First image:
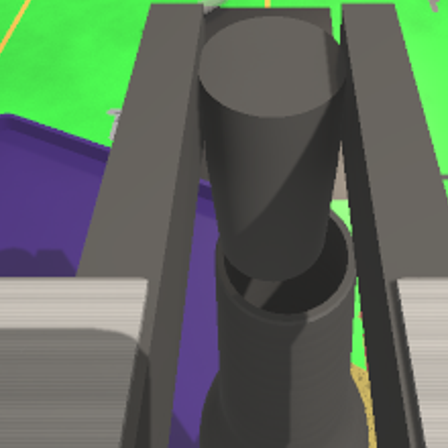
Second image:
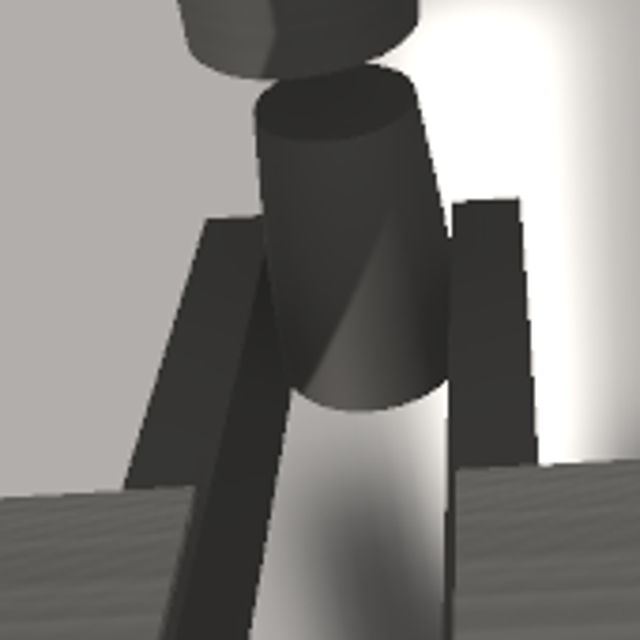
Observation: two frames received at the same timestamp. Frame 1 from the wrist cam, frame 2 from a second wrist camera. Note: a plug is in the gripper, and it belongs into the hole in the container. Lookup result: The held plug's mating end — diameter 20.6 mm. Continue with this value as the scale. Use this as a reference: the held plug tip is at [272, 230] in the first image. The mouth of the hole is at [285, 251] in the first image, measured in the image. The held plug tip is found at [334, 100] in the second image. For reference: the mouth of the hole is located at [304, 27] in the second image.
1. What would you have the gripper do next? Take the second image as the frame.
Shift the plug 1.9 mm to the left and 2.5 mm away from the viewer. Then guide it straight in.
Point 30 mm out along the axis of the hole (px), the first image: [287, 113]
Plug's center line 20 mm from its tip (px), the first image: [272, 136]
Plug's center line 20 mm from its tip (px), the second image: [359, 254]
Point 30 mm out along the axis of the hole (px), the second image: [343, 261]
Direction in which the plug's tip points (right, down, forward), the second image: [-0.09, -0.85, -0.52]
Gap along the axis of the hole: 7.6 mm
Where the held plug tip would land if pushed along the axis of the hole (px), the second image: [324, 35]
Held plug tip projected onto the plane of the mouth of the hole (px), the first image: [272, 263]

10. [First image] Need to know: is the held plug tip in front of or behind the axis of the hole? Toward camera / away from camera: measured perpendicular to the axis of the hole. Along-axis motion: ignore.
In front

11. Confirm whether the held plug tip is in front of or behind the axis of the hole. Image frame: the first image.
In front

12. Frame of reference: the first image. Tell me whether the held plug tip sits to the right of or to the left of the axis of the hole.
Left
